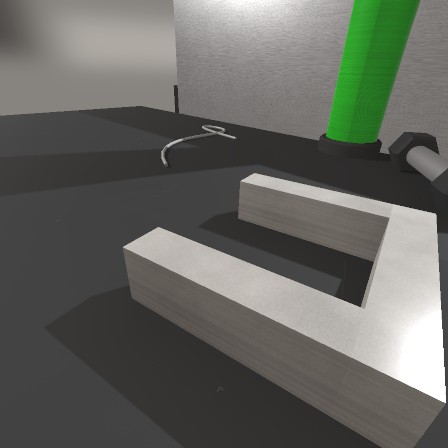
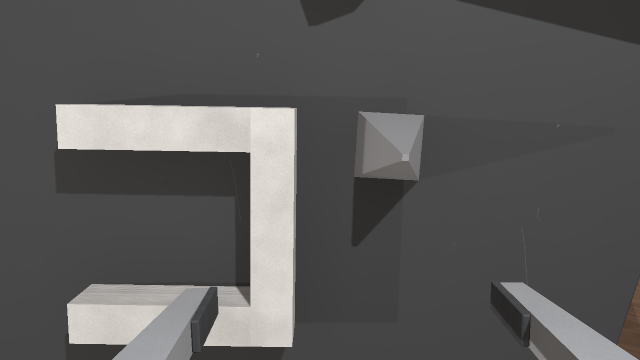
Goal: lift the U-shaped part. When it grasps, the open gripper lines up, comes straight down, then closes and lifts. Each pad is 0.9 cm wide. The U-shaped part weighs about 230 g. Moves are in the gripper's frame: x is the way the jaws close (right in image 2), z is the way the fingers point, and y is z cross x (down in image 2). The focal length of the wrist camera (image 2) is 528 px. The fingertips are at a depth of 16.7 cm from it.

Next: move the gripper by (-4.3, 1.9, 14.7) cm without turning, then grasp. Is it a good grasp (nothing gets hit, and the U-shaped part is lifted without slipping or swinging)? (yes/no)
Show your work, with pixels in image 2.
Open fingertips: (193, 238) and (337, 236)
Their height above the table: 0.8 cm
Way in: clear.
The fingers overlap it by 2.4 cm from their tips.
Width at the pads: 2.3 cm
Once gripped, the pads press on it head-on.
Weight: about 230 g
Center of mass: (208, 223), 4.0 cm horizontally from the middle of where it's gripped
The pads can hold that.
Answer: yes
